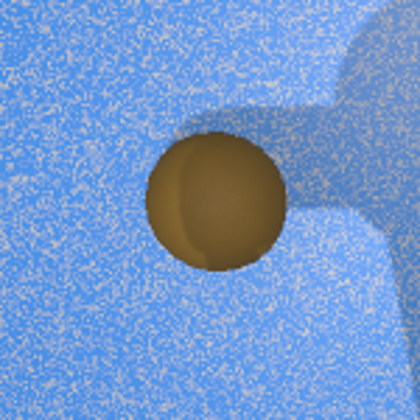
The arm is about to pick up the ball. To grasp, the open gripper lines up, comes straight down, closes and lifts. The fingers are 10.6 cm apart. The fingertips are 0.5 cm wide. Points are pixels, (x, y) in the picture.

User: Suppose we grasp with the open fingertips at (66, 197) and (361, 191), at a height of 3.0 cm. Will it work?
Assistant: Yes.
